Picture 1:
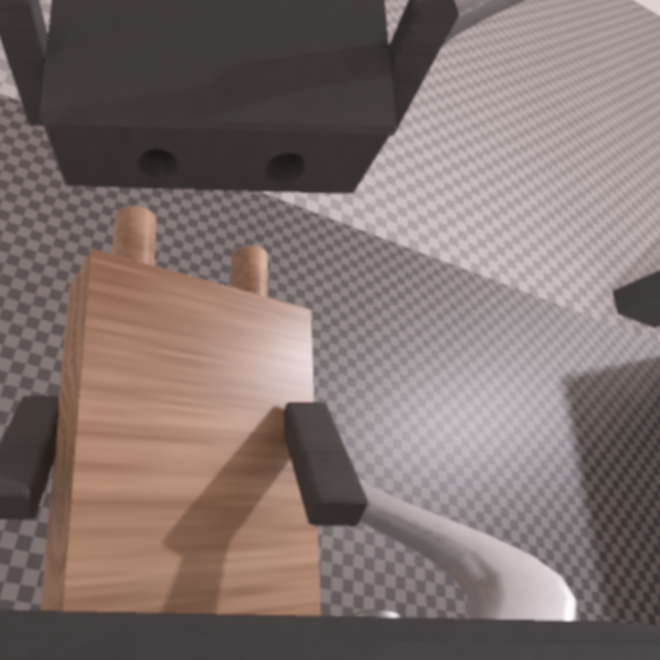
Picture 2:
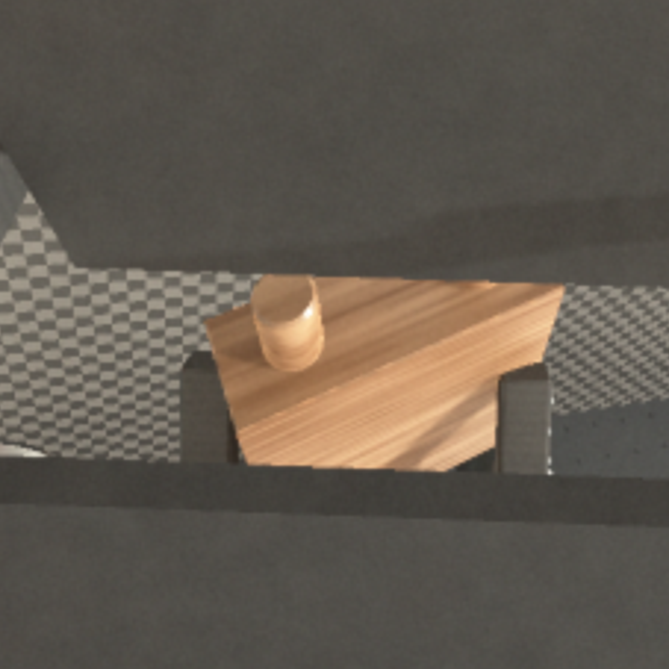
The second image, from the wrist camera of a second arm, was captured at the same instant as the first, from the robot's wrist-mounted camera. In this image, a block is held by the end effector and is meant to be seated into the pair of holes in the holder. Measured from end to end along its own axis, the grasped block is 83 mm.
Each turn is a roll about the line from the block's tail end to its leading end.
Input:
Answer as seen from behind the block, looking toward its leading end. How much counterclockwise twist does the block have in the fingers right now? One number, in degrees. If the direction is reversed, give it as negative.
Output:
-26

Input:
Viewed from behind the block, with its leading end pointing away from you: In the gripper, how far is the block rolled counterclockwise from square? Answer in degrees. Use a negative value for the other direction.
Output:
-26

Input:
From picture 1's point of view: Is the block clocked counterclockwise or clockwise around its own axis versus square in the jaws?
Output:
clockwise

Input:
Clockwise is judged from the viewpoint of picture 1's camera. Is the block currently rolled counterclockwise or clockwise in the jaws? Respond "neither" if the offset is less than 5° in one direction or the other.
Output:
clockwise
